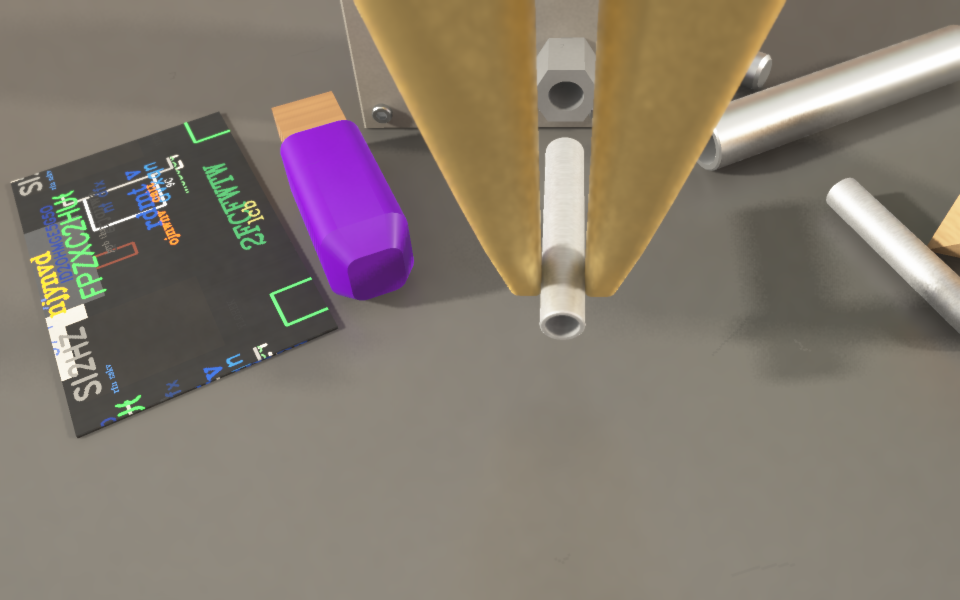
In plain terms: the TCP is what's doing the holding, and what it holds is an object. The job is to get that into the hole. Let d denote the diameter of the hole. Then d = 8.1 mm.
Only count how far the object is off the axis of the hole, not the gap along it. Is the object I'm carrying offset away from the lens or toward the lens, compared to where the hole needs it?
It's offset toward the lens.
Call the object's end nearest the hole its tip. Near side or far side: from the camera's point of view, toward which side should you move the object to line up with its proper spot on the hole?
Far side
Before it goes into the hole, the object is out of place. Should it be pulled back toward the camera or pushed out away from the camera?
Pushed out
